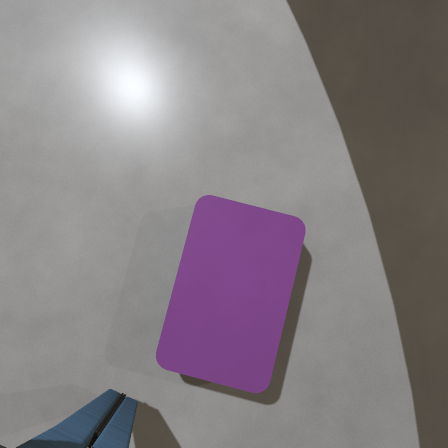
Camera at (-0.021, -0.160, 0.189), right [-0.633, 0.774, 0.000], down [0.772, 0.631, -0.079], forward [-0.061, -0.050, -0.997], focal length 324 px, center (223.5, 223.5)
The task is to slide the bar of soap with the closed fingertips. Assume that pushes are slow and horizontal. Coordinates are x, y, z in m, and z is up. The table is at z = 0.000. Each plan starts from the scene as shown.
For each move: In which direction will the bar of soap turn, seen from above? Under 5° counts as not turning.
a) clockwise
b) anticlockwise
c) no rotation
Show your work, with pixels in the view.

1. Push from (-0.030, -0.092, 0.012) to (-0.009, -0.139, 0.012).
Center of mass: (231, 288)
Path: (332, 316) to (240, 292)
Looking along the push, its line passes 0.001 m left of the center of mass.
That leaves almost no lever to turn it.
Answer: c

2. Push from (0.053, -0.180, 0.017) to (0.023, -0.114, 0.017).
Center of mass: (231, 288)
Path: (103, 337) to (238, 372)
Looking along the push, its line passes 0.040 m right of the center of mass.
Pushing on the right turns it counterclockwise.
Answer: b

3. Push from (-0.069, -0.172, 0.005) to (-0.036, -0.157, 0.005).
Center of mass: (231, 288)
Path: (259, 171) to (244, 232)
The line of the push goes through the center of mass.
That leaves almost no lever to turn it.
Answer: c

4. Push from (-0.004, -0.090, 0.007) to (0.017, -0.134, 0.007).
Center of mass: (231, 288)
Path: (304, 355) to (216, 332)
Looking along the push, its line passes 0.026 m left of the center of mass.
Pushing on the left turns it clockwise.
Answer: a

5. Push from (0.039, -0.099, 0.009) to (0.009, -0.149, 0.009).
Center of mass: (231, 288)
Path: (240, 409) to (204, 304)
Looking along the push, its line passes 0.017 m left of the center of mass.
Pushing on the left turns it clockwise.
Answer: a

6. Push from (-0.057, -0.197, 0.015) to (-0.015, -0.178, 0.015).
Center of mass: (231, 288)
Path: (211, 155) to (190, 236)
Looking along the push, its line passes 0.028 m right of the center of mass.
Pushing on the right turns it counterclockwise.
Answer: b
